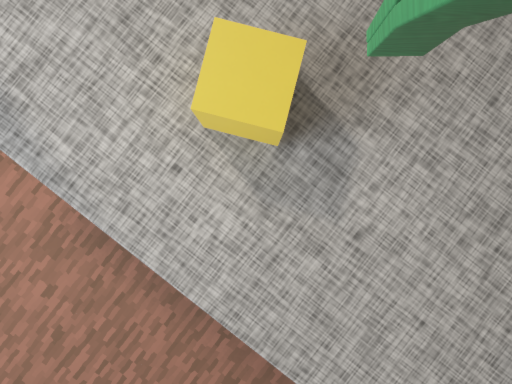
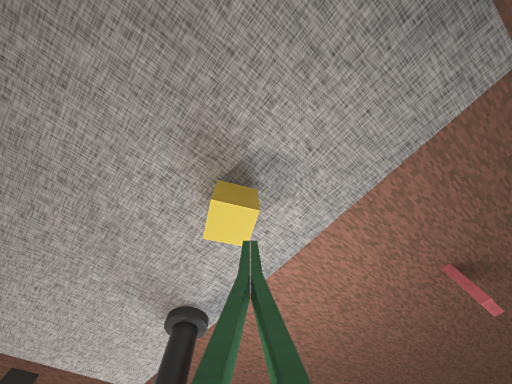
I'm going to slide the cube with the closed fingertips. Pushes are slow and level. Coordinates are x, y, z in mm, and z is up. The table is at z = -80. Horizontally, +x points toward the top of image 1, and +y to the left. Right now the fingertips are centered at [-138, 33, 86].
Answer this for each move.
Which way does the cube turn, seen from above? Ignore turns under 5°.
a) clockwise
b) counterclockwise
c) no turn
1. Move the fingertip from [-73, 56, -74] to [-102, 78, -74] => c
